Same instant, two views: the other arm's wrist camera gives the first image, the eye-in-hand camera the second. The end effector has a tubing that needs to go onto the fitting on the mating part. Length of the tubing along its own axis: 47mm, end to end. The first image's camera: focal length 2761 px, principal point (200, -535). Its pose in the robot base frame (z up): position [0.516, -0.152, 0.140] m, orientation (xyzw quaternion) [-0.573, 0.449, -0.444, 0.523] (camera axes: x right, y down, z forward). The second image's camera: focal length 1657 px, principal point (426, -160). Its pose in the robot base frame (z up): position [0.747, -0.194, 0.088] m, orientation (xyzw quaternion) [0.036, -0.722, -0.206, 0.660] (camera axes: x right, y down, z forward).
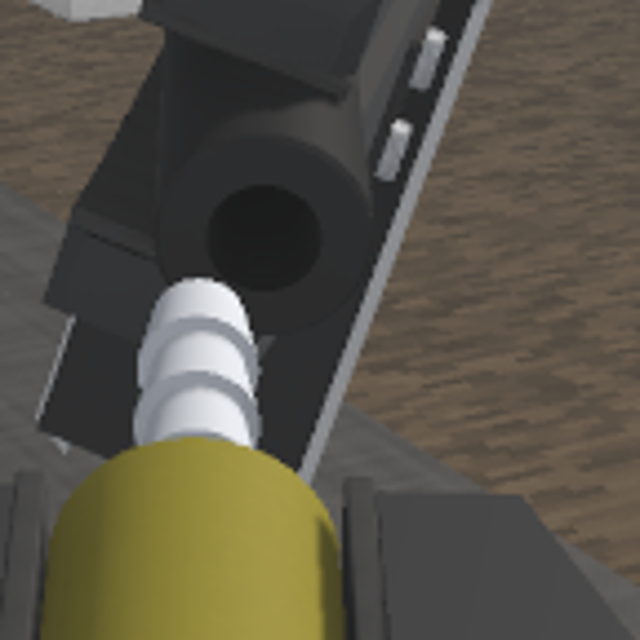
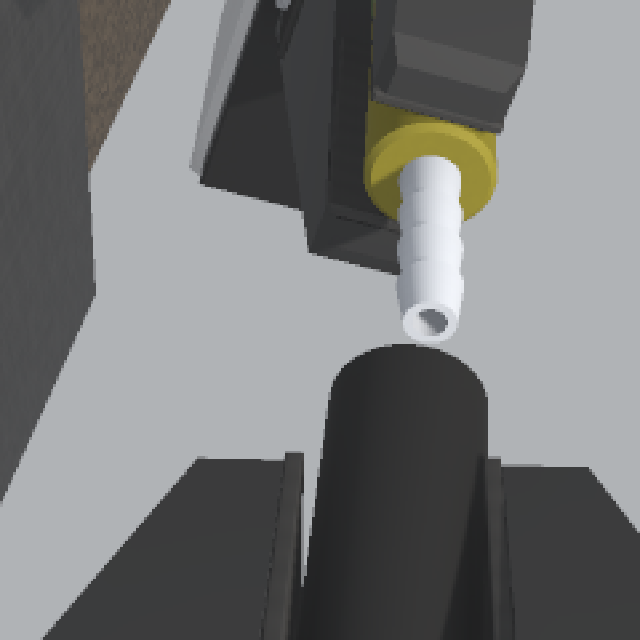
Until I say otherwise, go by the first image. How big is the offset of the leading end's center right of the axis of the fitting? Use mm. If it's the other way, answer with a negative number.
3

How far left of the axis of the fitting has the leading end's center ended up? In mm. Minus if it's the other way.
-3

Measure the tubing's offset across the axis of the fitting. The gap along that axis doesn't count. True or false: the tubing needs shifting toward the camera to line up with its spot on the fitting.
True

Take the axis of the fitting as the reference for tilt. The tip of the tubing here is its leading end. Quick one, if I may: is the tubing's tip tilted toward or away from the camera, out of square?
Toward

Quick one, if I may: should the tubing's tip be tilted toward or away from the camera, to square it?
Away

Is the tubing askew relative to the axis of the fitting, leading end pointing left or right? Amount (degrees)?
0°

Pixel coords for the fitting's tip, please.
(198, 319)

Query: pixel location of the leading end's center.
(263, 238)

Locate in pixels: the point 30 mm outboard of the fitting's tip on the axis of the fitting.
(204, 21)

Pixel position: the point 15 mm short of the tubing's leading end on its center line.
(260, 106)

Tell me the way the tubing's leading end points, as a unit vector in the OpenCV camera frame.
[-0.01, 0.20, -0.98]

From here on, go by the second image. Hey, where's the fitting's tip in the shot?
(430, 322)

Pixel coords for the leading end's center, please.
(408, 401)

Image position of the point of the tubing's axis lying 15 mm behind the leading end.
(394, 587)

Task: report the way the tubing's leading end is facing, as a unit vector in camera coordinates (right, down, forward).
[0.05, -0.44, 0.90]

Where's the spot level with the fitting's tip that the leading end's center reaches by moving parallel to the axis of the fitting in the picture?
(410, 284)

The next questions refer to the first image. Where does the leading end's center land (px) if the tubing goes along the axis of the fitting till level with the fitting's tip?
(266, 371)

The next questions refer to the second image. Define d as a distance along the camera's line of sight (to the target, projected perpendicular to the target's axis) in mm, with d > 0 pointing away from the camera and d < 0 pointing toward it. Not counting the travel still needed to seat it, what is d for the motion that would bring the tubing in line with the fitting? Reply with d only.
4

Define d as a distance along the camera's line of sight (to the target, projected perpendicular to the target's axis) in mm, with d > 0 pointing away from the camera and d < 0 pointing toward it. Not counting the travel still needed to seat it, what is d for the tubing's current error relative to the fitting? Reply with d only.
-4
